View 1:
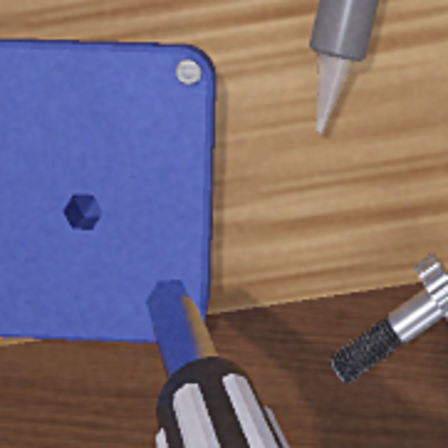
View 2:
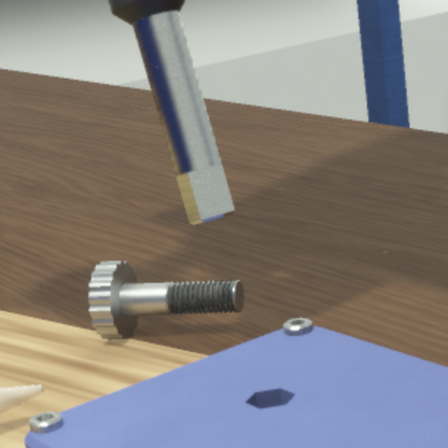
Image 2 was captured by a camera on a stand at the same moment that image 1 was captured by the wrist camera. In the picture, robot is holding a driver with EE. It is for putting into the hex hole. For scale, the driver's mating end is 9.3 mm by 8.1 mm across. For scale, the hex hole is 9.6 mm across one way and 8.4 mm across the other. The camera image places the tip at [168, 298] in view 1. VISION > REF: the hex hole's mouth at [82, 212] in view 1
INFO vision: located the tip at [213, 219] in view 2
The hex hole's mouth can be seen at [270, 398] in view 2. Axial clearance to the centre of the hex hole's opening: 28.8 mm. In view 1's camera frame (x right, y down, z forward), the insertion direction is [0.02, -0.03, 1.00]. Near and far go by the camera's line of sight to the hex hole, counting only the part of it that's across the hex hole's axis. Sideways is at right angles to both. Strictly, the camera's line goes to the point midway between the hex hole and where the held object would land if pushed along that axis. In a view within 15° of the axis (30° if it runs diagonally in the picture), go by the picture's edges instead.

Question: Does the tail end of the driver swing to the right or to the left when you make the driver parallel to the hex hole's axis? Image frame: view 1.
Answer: left
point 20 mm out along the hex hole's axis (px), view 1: [60, 237]
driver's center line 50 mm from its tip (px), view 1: [215, 430]
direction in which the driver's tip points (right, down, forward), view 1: [-0.25, -0.05, 0.97]
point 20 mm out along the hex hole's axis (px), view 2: [256, 297]
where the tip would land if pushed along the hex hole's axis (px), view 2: [232, 355]
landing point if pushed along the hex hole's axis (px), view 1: [185, 253]
